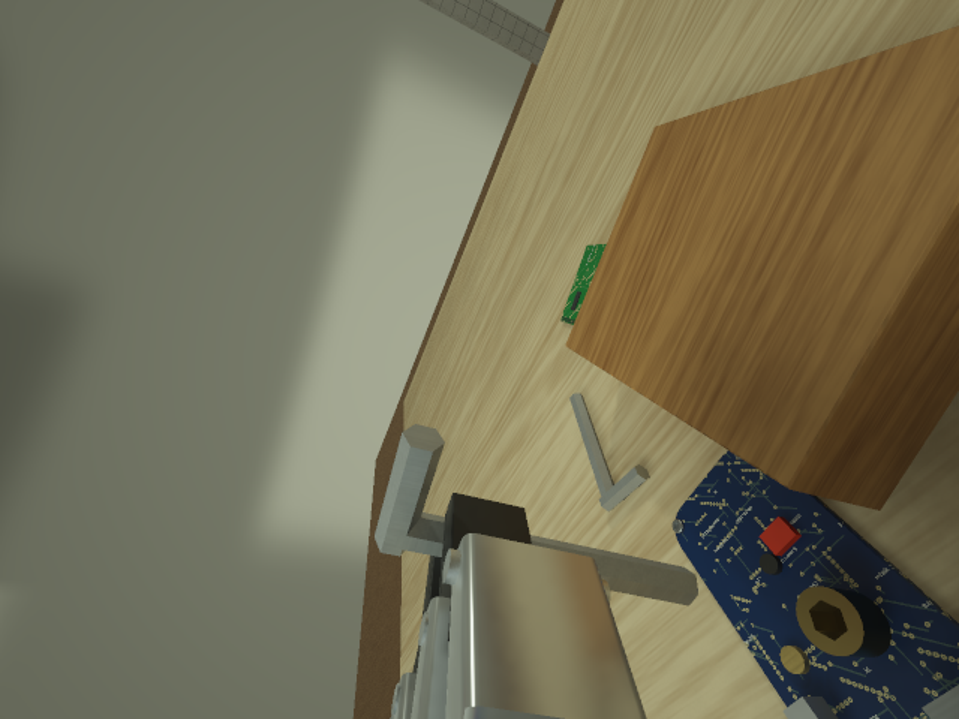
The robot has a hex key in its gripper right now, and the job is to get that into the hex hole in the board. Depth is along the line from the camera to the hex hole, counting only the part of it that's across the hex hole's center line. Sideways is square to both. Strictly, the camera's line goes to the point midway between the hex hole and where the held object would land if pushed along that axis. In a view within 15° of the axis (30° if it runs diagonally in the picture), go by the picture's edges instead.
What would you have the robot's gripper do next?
Swing the hex key's rear end 4° toward the bottom of the picture and 10° nearer to the camera, pivoting on its tip. Move the hex key 4.3 mm toward the bottom of the picture and 4.6 mm nearer to the camera. Then push it straight in.
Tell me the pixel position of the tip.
[688, 586]
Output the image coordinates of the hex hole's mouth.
[827, 619]
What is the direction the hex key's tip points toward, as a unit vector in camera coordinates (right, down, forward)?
[0.96, 0.25, 0.14]
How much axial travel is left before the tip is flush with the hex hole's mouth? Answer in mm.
43.1 mm
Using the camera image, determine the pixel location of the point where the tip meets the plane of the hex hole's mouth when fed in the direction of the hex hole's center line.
[805, 600]
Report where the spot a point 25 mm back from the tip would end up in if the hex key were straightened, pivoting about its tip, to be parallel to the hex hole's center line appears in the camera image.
[605, 576]
